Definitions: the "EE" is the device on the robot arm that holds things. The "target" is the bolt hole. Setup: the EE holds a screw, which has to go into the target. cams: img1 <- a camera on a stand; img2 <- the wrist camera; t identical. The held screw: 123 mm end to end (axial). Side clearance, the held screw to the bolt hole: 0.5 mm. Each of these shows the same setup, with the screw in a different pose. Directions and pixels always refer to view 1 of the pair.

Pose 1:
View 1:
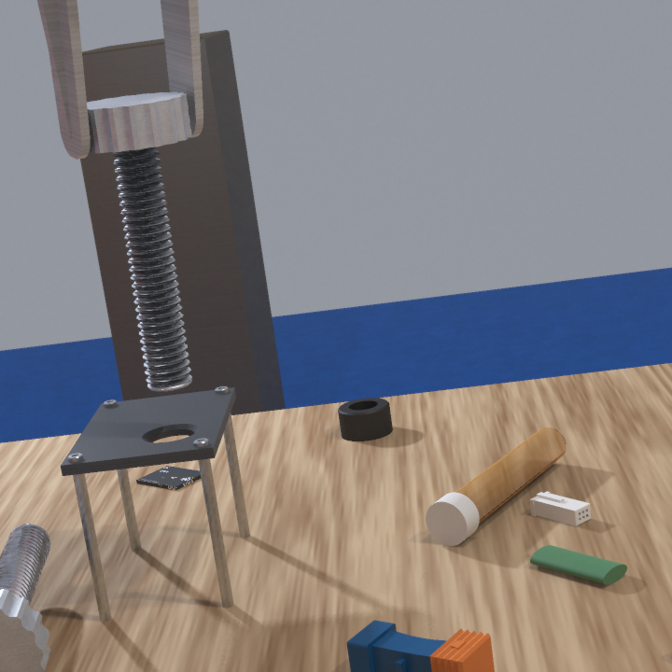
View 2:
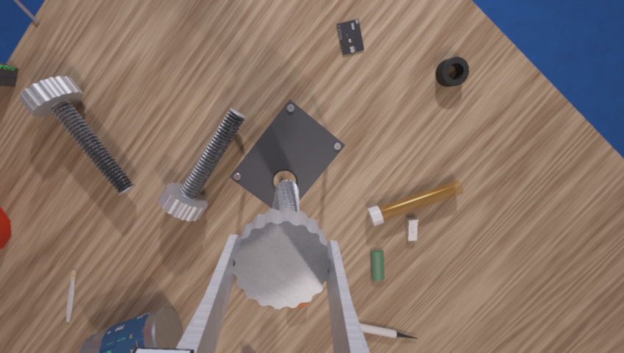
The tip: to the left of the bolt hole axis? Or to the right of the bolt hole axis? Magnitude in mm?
Right, 3.4 mm
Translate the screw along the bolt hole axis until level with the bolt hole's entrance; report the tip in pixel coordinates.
(178, 431)

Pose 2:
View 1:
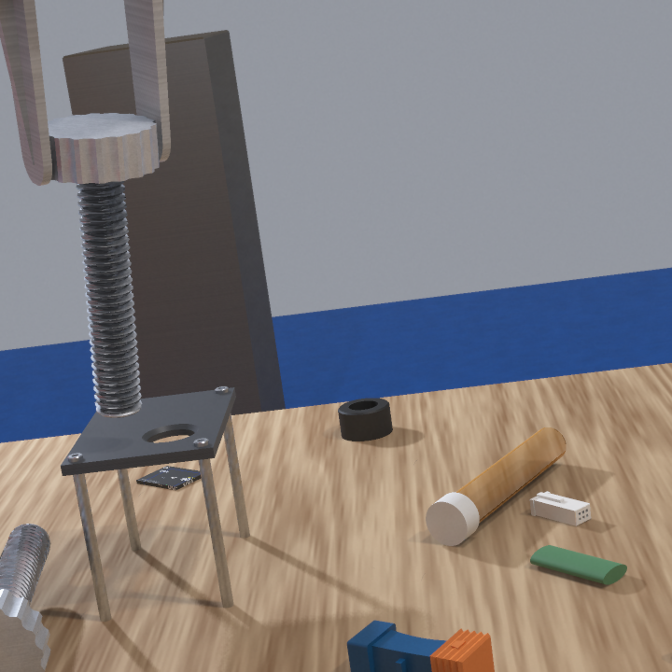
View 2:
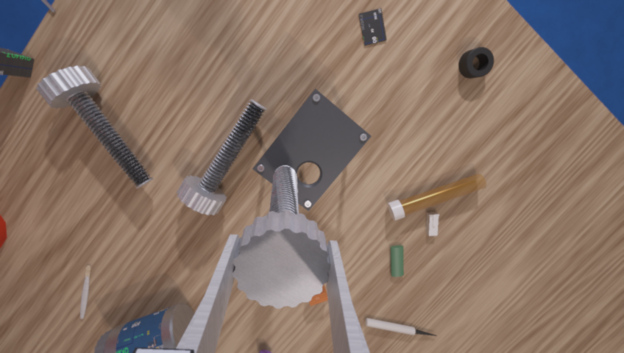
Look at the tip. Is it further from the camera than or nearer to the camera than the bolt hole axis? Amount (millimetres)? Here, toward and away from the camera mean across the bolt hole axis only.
Nearer, 7.2 mm
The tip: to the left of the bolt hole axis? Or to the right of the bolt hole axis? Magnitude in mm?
Left, 19.9 mm
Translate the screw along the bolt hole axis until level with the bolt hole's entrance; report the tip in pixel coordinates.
(125, 446)
